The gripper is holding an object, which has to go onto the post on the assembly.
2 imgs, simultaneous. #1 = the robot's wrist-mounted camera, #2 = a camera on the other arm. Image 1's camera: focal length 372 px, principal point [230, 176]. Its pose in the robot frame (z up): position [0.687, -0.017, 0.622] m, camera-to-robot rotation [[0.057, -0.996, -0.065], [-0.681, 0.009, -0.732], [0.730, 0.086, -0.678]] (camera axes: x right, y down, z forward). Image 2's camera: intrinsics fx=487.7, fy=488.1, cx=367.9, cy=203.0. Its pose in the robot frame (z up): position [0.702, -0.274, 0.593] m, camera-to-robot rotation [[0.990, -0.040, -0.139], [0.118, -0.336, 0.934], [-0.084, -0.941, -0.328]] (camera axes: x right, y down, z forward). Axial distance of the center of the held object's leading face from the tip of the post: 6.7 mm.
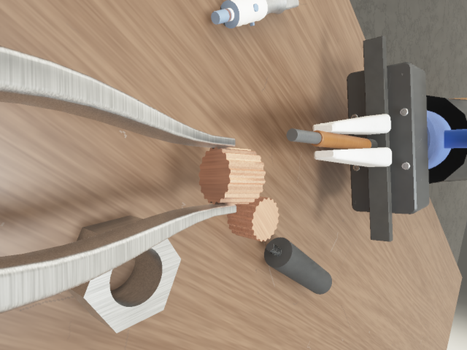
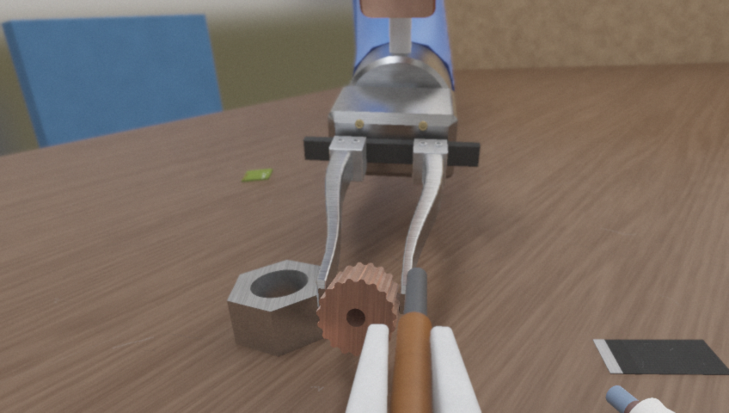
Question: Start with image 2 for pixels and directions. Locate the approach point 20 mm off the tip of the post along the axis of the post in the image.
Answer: [418, 243]
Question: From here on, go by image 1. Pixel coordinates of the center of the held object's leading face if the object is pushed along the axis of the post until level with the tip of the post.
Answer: [256, 176]
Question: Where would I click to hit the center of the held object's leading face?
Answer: [247, 176]
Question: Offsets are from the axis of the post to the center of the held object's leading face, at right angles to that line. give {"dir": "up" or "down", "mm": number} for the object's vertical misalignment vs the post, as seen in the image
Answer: {"dir": "down", "mm": 19.6}
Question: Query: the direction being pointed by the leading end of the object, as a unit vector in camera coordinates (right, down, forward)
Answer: [0.81, 0.03, 0.59]
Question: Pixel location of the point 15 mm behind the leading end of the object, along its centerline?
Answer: [220, 175]
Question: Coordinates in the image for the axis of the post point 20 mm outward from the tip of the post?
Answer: [265, 131]
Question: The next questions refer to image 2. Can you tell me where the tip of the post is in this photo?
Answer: [417, 276]
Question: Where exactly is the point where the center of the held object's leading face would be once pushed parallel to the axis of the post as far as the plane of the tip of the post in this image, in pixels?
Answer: [352, 331]
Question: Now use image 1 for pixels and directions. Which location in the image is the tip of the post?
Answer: [292, 134]
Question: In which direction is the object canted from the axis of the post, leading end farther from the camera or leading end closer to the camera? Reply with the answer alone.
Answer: closer
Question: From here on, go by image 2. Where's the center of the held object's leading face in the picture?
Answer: [355, 317]
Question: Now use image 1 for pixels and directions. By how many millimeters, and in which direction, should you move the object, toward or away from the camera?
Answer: 18.1 mm toward the camera
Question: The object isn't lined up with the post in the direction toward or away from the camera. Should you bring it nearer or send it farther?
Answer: Nearer
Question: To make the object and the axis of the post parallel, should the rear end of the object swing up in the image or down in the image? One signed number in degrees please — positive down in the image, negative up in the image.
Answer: 1.1
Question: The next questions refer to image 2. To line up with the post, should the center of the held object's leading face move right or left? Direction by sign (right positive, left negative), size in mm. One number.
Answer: 15.7
